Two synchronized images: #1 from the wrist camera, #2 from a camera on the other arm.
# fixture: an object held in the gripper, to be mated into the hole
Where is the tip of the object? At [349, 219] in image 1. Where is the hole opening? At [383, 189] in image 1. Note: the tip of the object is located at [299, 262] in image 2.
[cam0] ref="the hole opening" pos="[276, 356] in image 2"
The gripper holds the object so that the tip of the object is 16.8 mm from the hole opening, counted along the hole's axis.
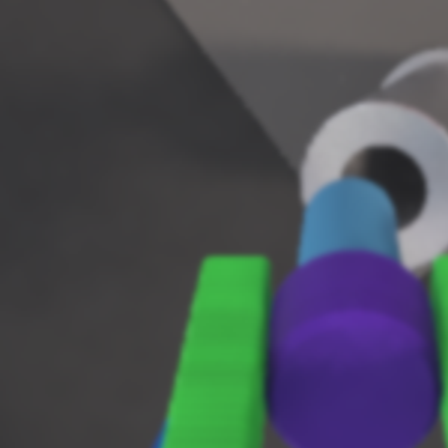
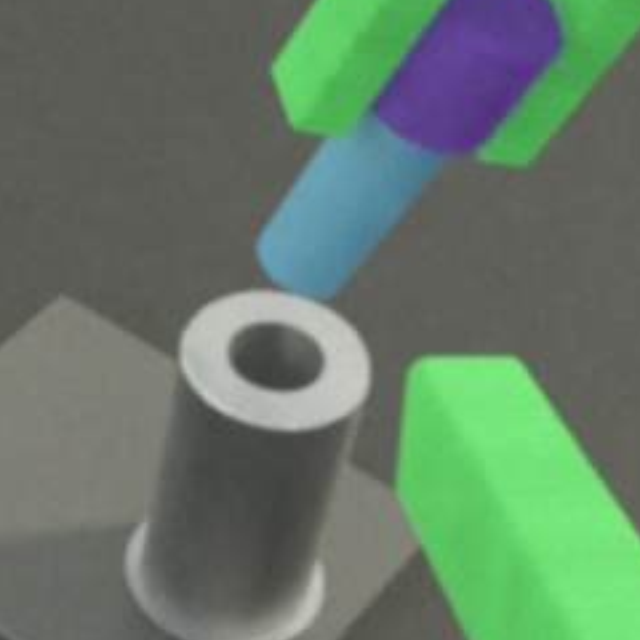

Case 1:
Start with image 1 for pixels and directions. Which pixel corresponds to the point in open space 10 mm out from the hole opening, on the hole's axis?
[363, 206]
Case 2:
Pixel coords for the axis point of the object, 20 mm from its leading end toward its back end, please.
[351, 286]
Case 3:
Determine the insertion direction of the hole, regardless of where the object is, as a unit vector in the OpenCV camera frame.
[0.26, -0.31, 0.91]
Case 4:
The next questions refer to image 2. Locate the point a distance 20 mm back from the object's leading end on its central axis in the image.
[380, 154]
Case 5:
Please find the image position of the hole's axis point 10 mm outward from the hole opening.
[289, 301]
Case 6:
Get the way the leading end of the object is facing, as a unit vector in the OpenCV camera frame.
[-0.36, 0.58, 0.73]
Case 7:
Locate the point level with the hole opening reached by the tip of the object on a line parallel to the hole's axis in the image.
[276, 356]
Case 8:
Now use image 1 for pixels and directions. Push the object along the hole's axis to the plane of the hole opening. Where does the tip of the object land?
[383, 189]
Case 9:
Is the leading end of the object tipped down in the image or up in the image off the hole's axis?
up
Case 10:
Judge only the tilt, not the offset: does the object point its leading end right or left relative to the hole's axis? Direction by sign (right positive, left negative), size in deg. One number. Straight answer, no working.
-16.9
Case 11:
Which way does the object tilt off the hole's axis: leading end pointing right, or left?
left
